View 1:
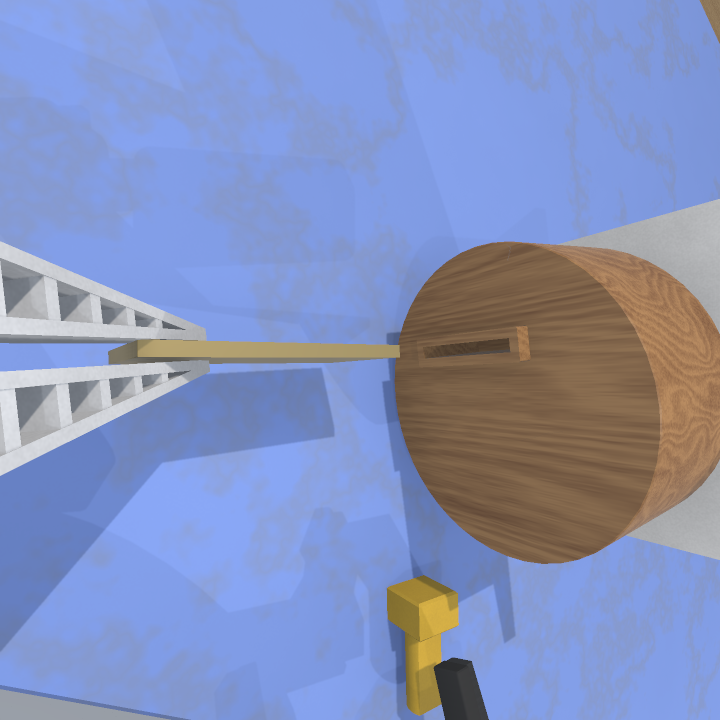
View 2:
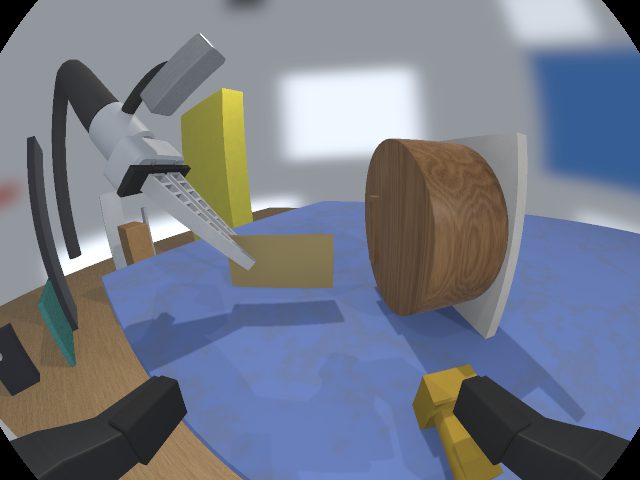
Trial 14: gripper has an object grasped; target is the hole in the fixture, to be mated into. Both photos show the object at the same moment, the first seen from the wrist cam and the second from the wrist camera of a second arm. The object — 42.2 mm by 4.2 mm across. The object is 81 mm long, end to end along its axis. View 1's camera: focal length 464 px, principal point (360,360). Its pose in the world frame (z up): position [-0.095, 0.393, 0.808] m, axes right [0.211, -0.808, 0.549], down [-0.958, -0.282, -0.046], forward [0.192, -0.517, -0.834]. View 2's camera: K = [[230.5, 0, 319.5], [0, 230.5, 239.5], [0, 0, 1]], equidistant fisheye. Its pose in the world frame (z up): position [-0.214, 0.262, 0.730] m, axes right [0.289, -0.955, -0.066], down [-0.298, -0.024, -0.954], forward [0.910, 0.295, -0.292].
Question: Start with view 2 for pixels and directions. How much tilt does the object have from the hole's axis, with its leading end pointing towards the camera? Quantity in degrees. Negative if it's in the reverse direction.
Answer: 4
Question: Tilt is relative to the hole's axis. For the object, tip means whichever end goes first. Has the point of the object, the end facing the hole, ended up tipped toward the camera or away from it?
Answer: Toward the camera
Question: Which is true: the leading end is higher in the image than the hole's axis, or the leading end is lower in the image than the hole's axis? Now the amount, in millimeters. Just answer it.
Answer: Lower, 21 mm
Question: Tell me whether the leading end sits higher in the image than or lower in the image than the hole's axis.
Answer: Lower
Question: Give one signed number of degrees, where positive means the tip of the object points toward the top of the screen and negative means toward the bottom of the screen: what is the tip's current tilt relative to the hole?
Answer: -5
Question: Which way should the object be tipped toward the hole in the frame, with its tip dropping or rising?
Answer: rising
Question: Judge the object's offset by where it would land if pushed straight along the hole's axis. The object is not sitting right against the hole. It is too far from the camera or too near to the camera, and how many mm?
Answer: Too far from the camera, by 9 mm.
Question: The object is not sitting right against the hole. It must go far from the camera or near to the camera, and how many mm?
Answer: Near to the camera, by 9 mm.
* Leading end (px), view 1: (362,354)
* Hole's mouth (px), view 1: (462,349)
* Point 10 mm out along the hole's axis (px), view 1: (442,351)
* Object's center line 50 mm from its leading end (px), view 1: (233,354)
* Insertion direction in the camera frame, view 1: [0.83, -0.09, 0.55]
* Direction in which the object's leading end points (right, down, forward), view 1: [0.80, 0.00, 0.60]
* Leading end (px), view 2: (333,261)
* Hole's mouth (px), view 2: (371,230)
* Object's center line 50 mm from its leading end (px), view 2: (267,262)
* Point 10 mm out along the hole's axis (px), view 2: (358,231)
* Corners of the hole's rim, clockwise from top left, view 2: (369,200), (371,201), (372,258), (370,256)
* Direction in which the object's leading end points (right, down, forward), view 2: [1.00, -0.01, -0.01]
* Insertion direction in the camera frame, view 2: [0.99, -0.09, 0.06]
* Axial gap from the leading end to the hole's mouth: 29 mm
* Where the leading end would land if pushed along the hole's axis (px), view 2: (370,257)
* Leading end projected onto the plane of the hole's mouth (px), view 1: (421,348)
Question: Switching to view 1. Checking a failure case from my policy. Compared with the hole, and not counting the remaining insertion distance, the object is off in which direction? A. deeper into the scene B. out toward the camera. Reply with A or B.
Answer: A
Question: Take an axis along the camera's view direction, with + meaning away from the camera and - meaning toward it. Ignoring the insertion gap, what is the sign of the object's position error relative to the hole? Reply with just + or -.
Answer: +
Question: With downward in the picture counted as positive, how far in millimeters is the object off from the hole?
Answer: -2 mm
